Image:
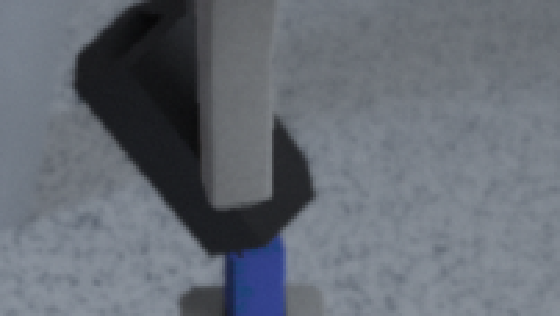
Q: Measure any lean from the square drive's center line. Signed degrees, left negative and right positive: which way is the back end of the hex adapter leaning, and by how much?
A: -32.1°
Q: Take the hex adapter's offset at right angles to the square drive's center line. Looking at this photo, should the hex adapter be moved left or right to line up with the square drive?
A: It should be moved left.
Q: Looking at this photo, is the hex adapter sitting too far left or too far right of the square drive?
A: It's sitting too far right.
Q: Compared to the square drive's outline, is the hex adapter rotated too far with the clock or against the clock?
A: against
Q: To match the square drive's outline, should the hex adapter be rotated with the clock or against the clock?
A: with
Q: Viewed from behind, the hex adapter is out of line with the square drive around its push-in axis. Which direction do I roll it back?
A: Clockwise
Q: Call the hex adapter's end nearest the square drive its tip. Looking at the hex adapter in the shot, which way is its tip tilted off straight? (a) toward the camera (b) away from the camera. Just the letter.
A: a
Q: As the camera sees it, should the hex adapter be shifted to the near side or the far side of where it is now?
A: the far side
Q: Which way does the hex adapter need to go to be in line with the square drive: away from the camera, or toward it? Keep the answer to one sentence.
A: It needs to go away from the camera.
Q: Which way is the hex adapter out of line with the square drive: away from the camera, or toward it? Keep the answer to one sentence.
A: It is out of line toward the camera.
